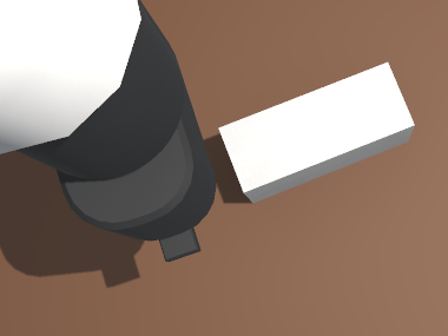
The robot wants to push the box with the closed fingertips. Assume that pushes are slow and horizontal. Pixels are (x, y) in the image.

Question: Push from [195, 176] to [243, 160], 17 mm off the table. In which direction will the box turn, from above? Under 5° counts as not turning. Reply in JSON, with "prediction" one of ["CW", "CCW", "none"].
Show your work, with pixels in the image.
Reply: In the image, it goes mostly right.
The center of mass is at [317, 135].
The push's line passes through the center of mass.
Pushing right, through the center of mass, slides it with almost no turn.
Answer: {"prediction": "none"}
